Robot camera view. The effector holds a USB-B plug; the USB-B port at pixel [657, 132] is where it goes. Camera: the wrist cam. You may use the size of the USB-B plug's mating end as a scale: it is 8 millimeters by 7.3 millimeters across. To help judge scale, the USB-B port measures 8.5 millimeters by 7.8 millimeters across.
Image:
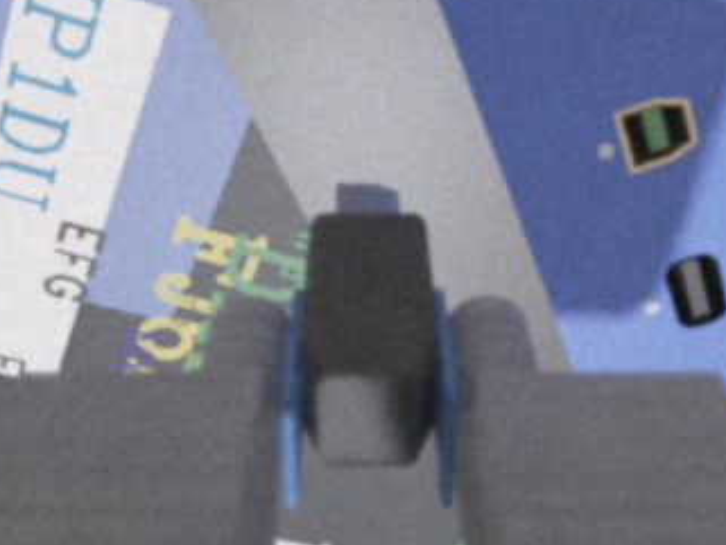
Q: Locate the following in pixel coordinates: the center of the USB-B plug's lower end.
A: (367, 211)
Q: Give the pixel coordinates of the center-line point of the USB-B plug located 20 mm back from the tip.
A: (368, 310)
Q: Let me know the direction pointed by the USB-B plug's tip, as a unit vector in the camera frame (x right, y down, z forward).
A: [0.00, -0.46, 0.89]
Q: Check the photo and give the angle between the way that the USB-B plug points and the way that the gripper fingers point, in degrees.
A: 0
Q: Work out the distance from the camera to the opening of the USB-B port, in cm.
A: 12.7 cm
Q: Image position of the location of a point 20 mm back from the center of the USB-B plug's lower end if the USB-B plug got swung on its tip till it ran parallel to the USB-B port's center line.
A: (377, 328)
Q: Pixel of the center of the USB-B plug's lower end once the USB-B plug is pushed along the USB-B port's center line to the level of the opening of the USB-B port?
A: (364, 166)
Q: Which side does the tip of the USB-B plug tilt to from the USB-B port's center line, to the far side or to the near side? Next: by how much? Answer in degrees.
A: 7 degrees to the far side
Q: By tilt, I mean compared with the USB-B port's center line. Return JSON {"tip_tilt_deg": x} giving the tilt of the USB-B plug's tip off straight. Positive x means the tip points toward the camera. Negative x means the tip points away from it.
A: {"tip_tilt_deg": -7}
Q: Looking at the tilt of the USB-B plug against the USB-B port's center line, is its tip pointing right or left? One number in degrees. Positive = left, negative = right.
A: 0
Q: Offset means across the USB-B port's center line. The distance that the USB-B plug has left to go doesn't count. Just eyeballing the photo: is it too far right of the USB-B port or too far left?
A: It's too far left.
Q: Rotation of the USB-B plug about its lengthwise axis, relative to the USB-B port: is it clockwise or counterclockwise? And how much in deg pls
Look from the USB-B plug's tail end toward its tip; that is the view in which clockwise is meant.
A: 21 degrees clockwise
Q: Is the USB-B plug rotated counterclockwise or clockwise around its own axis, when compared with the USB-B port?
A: clockwise
